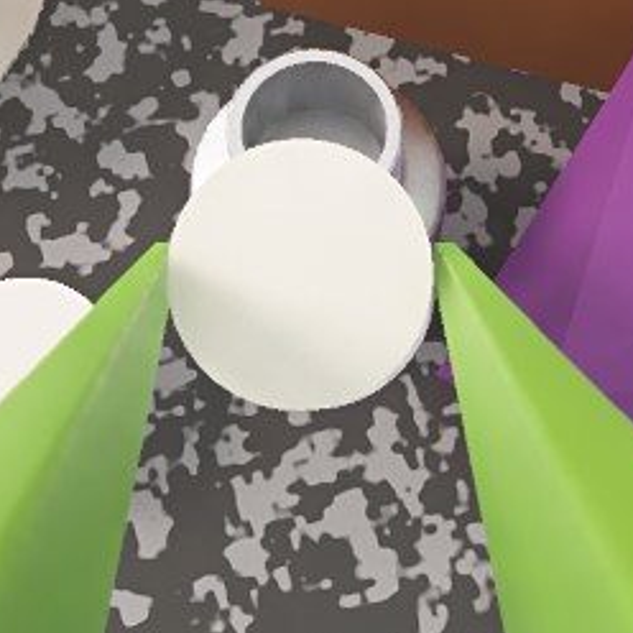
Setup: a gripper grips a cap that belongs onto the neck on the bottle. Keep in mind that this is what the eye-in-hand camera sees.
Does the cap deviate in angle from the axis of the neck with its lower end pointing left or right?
Right

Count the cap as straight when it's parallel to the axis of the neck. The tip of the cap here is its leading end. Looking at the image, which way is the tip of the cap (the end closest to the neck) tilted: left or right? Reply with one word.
right

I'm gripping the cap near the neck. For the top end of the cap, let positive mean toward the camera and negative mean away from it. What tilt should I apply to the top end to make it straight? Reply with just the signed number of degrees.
-12

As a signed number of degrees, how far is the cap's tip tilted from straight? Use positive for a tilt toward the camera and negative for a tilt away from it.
-12°

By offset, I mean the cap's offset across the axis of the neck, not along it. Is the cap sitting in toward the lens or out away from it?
in

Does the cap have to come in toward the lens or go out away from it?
out

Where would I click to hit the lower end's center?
[312, 281]

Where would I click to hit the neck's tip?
[314, 127]

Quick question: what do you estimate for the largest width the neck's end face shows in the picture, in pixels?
171 px

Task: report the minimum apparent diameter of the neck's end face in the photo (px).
158 px

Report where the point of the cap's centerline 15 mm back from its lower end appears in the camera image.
[298, 272]

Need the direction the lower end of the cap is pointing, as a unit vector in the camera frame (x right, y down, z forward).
[0.11, 0.25, 0.96]

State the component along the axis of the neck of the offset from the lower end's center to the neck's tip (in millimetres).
5.3 mm

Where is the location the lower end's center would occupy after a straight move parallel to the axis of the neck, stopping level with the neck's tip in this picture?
[313, 293]

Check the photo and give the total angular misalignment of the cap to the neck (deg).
13 degrees
